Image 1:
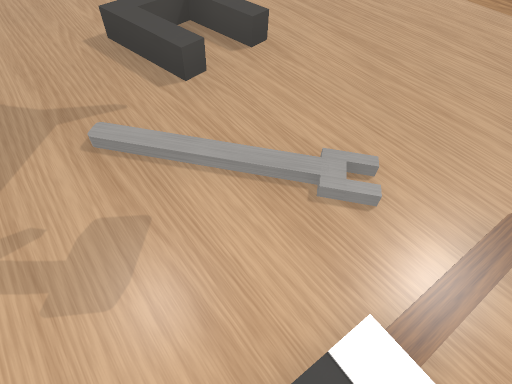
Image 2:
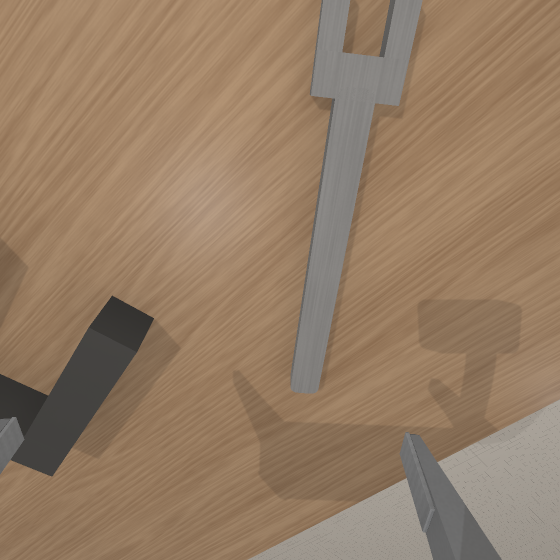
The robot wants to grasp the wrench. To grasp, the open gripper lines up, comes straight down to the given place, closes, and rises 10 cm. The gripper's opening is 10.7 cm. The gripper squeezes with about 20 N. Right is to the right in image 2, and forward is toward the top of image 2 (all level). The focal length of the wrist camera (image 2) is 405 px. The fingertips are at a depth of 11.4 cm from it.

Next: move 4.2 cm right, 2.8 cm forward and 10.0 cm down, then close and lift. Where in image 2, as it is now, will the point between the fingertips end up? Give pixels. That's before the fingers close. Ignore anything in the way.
(331, 219)

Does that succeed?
Yes

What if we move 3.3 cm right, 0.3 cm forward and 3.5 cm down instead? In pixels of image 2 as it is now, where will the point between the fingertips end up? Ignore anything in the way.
(320, 349)

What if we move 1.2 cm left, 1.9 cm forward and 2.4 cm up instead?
(128, 465)

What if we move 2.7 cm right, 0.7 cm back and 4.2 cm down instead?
(301, 358)

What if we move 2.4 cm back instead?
(218, 489)

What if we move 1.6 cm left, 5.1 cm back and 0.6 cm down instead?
(180, 523)

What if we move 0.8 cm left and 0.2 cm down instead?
(187, 429)

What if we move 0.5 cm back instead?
(213, 447)

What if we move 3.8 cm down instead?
(228, 351)
